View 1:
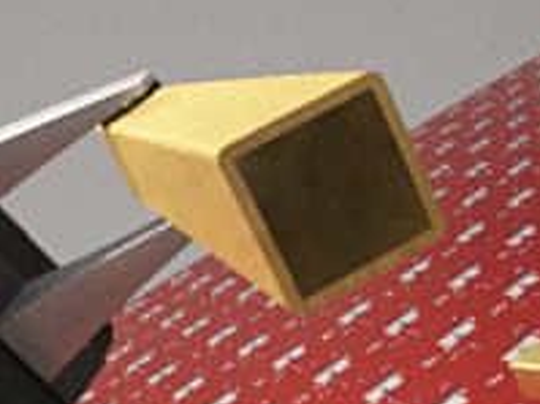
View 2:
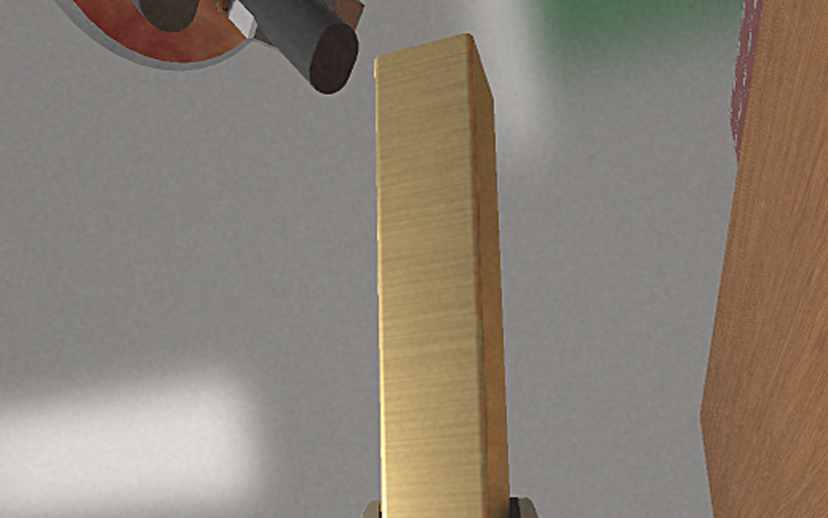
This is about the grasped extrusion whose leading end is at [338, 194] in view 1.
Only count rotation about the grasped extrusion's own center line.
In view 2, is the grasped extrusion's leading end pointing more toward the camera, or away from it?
Away
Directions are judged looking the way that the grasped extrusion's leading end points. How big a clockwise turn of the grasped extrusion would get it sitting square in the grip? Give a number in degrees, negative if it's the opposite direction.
14
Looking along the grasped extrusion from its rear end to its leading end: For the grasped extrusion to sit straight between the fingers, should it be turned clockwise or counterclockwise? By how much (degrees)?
Clockwise, 14°
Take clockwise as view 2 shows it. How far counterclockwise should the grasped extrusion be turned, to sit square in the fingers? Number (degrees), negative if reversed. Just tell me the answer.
-14
